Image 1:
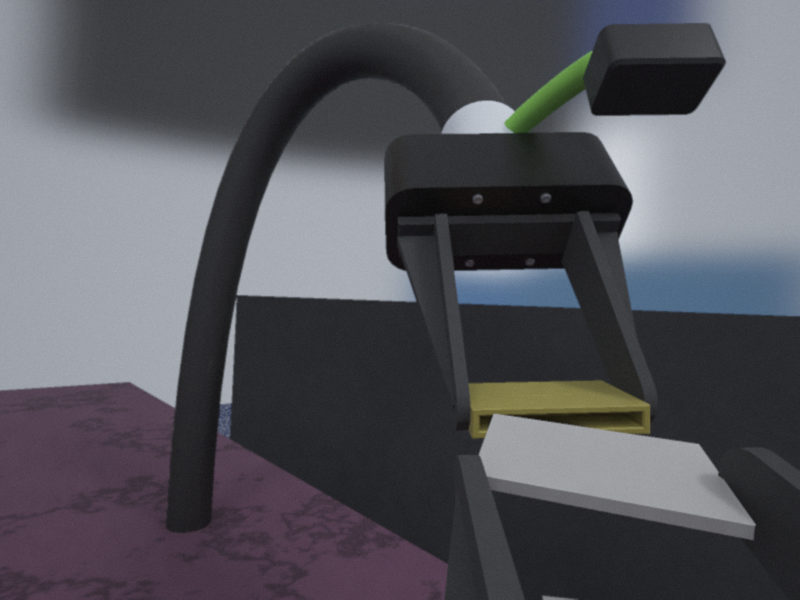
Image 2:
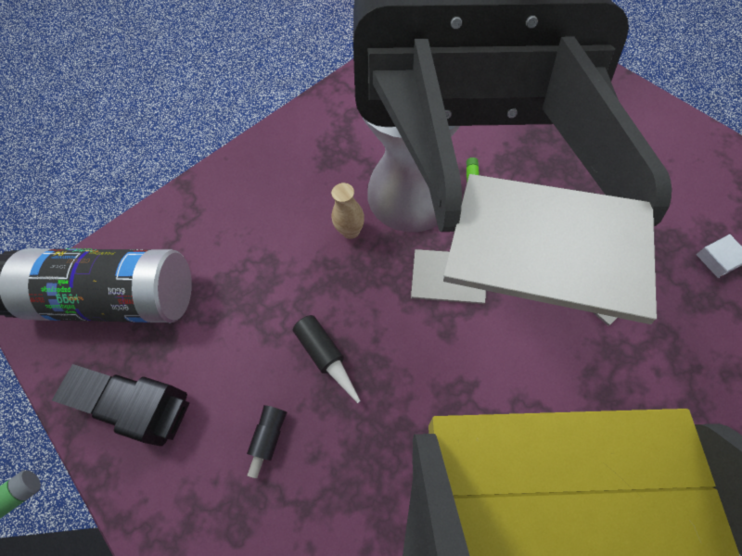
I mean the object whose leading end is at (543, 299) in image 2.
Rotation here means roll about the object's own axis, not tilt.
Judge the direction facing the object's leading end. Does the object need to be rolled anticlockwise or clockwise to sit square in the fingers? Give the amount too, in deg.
clockwise, 4°

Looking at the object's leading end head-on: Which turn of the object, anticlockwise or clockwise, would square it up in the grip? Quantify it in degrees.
clockwise, 4°
